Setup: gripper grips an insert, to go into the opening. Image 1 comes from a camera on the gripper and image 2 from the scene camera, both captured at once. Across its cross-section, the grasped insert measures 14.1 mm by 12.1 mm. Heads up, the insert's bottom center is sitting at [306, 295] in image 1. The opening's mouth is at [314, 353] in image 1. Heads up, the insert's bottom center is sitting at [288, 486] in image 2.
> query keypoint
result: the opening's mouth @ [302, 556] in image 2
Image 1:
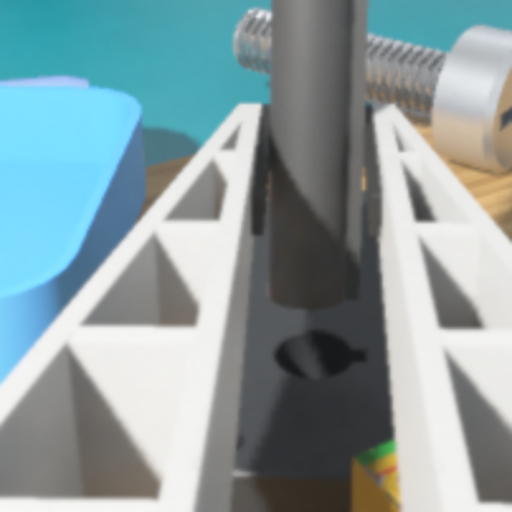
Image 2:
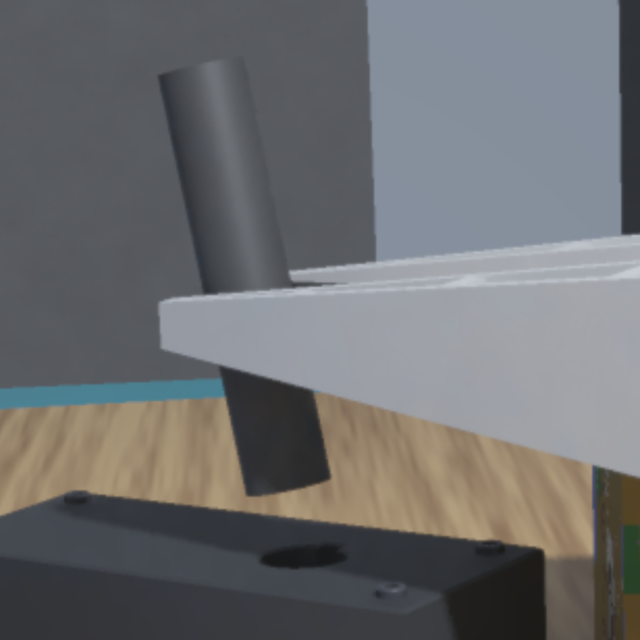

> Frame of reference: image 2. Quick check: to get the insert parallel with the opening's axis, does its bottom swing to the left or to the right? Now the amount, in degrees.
Left, 9°
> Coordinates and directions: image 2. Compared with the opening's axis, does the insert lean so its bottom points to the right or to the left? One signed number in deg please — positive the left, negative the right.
-9
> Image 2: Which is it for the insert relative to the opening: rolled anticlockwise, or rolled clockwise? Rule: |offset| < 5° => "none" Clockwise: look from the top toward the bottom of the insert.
none
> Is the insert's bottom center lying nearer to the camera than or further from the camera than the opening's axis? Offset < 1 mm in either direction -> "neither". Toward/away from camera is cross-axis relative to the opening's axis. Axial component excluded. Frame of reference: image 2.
neither
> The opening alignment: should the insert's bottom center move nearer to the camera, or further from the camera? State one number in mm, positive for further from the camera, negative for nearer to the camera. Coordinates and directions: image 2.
0
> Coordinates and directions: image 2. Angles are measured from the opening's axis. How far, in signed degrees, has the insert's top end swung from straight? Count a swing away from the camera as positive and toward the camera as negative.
+7°
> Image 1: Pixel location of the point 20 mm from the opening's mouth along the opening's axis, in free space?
[315, 243]
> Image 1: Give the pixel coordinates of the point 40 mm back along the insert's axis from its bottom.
[311, 39]
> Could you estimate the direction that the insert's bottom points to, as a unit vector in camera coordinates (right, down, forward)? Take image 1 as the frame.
[-0.02, 0.97, 0.23]
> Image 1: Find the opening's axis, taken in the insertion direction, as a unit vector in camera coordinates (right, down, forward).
[0.00, 0.91, 0.42]
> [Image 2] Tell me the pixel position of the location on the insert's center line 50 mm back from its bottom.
[213, 128]
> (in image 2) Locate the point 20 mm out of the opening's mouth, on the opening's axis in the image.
[296, 416]
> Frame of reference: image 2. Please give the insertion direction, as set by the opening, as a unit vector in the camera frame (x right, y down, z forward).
[0.06, 0.96, 0.27]
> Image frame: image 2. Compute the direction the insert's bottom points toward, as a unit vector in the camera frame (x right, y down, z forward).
[0.21, 0.97, 0.14]
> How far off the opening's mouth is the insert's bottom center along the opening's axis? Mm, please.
10 mm
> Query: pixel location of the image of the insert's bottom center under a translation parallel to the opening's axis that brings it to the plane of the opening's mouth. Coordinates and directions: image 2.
[292, 558]
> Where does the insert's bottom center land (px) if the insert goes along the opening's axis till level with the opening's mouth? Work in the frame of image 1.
[306, 349]
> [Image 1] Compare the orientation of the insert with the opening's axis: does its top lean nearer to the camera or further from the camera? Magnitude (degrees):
Further, 11°
